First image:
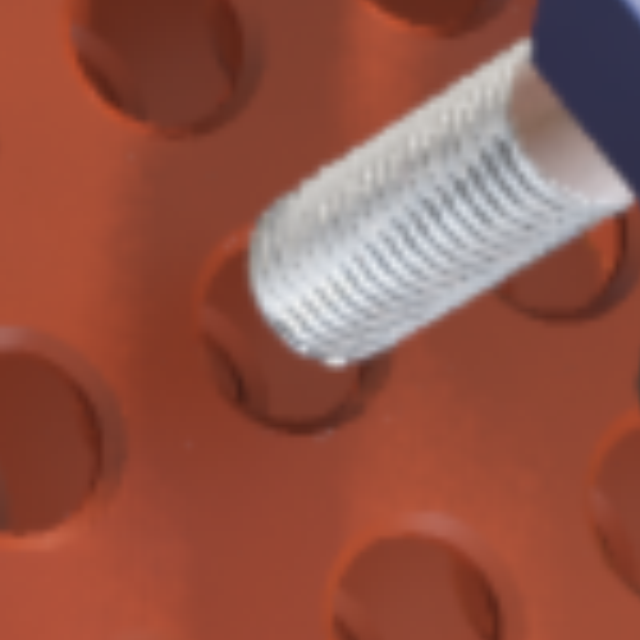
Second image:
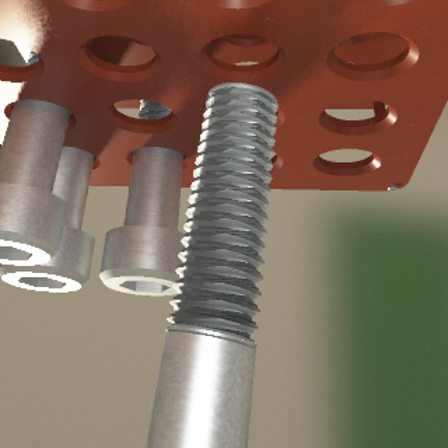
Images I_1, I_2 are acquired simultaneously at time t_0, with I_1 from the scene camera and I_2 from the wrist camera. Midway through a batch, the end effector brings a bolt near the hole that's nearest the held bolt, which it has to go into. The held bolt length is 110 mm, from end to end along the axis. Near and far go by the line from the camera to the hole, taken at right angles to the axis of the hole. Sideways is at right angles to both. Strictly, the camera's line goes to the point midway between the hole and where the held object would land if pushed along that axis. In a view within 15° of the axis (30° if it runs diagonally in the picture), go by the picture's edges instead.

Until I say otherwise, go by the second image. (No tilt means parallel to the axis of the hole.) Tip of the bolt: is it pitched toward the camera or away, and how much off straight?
Toward, 2°

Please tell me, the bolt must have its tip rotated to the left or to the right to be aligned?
To the left.

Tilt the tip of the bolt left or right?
Left

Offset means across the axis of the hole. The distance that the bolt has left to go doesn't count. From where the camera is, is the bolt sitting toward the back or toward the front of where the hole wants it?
back

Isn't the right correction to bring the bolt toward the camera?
Yes

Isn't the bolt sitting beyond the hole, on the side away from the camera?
Yes
